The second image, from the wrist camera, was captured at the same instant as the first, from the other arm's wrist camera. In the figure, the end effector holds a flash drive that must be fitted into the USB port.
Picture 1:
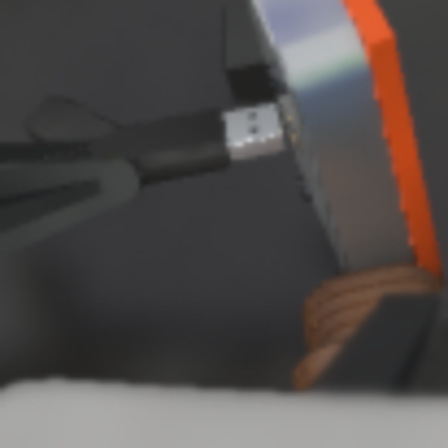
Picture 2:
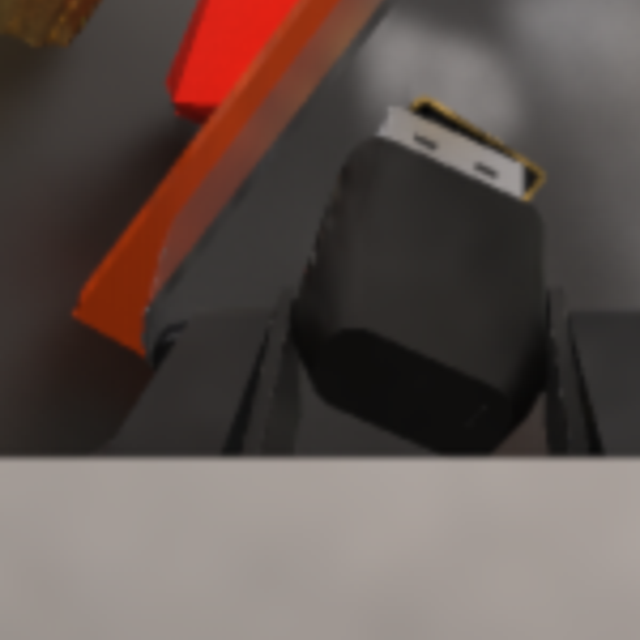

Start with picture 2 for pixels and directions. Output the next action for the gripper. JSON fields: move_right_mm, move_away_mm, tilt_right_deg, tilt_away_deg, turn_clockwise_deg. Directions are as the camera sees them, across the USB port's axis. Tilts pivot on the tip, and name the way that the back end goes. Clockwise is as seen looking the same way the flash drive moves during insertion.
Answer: {"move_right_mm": 1.6, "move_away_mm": 1.3, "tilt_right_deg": 3, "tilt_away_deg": 10, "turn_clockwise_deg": 11}
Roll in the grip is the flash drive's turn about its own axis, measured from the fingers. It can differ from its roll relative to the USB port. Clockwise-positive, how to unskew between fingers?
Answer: -25°
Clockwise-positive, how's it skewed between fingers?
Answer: +25°
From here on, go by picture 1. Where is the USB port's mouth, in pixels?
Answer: (291, 129)
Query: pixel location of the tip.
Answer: (281, 126)
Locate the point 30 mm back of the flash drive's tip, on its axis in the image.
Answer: (145, 152)
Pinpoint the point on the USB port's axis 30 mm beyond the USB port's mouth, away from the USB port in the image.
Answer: (161, 180)
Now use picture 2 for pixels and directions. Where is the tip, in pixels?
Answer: (446, 156)
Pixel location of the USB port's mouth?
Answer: (465, 158)
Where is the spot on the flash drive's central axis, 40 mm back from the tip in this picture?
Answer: (413, 384)
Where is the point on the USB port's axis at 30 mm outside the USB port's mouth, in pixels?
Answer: (477, 375)
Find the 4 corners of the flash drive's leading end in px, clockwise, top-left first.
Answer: (392, 103), (523, 164), (500, 209), (370, 149)
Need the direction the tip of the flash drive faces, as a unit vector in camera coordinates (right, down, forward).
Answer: [0.05, -0.30, 0.95]
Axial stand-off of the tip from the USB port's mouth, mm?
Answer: 2 mm
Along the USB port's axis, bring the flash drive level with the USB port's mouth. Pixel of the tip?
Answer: (446, 146)
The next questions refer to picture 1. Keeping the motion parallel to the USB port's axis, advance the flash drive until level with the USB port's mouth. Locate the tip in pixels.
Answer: (288, 123)
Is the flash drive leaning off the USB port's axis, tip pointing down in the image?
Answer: Yes
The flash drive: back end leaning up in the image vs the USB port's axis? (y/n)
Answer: Yes
